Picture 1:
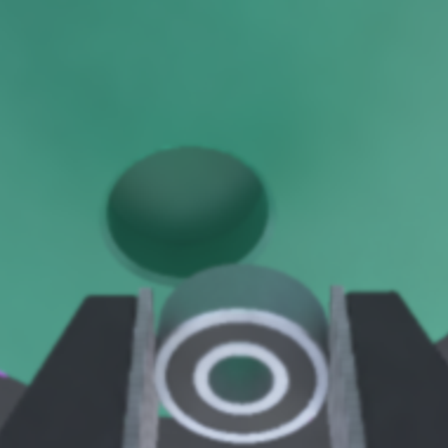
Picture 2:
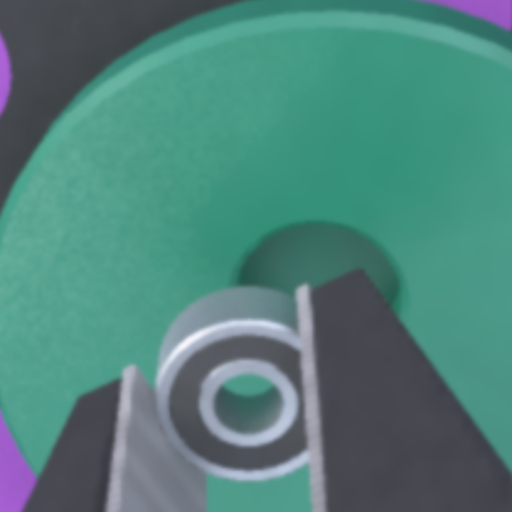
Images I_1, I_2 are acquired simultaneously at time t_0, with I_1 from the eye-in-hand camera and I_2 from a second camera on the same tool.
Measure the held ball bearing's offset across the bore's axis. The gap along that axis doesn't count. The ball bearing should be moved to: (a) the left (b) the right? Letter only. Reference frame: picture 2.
b

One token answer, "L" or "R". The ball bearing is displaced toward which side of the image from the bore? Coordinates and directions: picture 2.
L

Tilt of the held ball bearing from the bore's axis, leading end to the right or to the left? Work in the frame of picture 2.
left

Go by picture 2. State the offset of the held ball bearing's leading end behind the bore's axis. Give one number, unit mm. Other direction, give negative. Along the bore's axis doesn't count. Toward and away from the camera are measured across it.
0.0

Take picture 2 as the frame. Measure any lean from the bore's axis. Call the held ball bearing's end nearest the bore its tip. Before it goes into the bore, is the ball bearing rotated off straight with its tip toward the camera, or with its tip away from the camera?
It's rotated with its tip away from the camera.

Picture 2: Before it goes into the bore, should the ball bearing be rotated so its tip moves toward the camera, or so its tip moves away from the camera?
It should be rotated so its tip moves toward the camera.

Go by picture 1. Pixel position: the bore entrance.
(188, 218)

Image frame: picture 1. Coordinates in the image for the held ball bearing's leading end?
(243, 332)

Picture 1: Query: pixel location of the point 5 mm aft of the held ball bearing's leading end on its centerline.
(241, 360)

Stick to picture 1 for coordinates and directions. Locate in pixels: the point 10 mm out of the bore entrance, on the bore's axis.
(191, 268)

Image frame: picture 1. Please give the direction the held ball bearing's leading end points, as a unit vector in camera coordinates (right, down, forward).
[0.06, -0.60, 0.80]

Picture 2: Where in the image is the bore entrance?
(317, 302)

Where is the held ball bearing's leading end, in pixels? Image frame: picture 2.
(248, 366)

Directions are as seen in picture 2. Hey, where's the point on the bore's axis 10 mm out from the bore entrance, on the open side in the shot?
(312, 343)

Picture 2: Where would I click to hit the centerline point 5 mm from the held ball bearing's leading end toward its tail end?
(248, 388)

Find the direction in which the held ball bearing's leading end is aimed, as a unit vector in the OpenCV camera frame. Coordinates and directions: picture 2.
[0.03, -0.44, 0.90]

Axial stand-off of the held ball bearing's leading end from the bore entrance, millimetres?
17.4 mm

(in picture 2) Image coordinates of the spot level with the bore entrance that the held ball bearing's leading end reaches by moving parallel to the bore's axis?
(262, 293)

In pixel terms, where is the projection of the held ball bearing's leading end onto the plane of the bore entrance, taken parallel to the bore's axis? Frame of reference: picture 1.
(233, 242)

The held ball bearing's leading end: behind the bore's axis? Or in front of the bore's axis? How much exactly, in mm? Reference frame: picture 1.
behind, 4.3 mm

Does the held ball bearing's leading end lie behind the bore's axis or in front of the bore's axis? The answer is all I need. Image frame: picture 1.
behind
